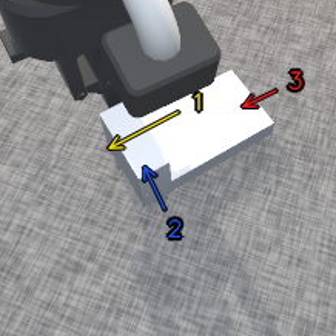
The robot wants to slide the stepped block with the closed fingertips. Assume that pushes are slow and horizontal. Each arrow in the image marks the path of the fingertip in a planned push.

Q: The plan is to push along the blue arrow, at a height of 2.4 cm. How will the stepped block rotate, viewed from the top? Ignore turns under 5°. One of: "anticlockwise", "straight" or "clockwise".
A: clockwise
